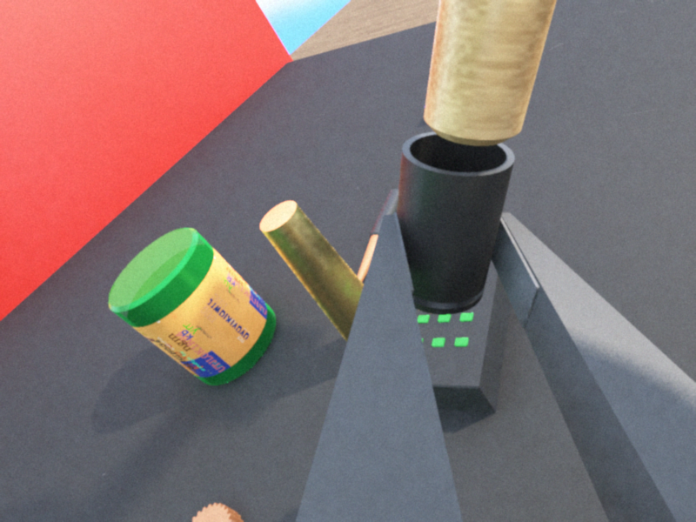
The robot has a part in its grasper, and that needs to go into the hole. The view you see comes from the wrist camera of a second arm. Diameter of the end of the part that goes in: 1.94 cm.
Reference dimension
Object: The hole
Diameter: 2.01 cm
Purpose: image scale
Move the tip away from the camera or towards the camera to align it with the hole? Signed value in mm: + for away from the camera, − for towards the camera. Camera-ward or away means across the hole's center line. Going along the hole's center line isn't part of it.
-0.6
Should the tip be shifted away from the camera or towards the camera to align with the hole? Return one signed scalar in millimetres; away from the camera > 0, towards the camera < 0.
-0.6
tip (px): [470, 130]
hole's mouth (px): [457, 151]
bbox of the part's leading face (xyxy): [432, 116, 508, 145]
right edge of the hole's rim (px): [506, 156]
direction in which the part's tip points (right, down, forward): [-0.03, 0.79, 0.61]
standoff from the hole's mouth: 4.6 mm
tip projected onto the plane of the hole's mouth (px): [466, 151]
